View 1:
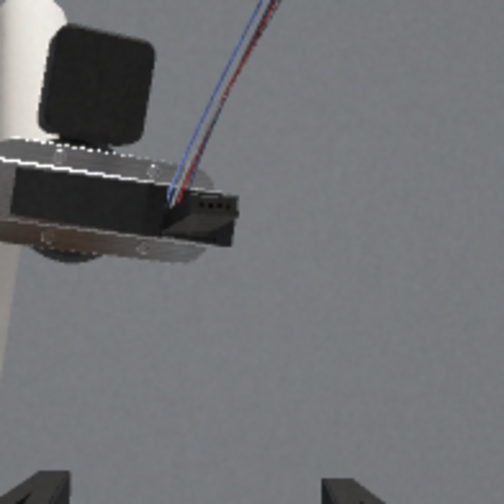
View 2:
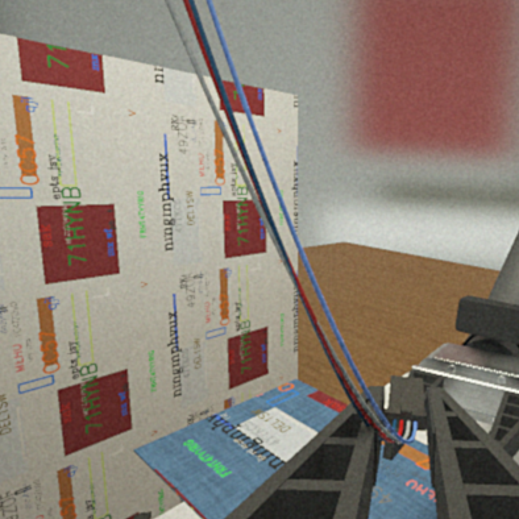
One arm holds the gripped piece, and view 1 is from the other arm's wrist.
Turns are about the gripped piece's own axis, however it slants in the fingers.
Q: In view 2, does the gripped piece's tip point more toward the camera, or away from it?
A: Away
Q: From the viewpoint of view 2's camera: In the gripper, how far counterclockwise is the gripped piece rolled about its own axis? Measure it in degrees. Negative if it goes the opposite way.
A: -5
